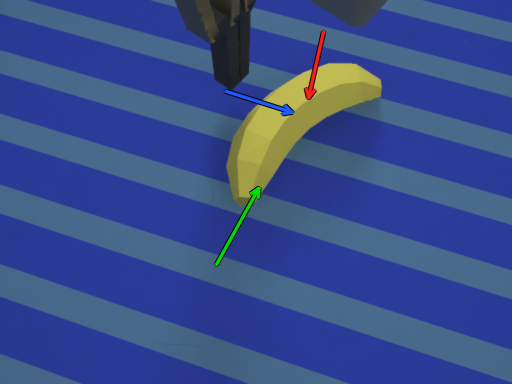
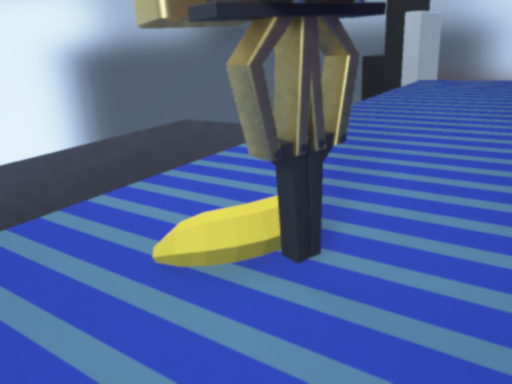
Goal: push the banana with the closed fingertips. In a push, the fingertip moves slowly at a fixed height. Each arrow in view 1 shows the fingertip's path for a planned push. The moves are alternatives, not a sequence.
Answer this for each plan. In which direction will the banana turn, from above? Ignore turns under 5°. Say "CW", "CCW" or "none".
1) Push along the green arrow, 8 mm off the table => none
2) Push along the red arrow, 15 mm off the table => CW
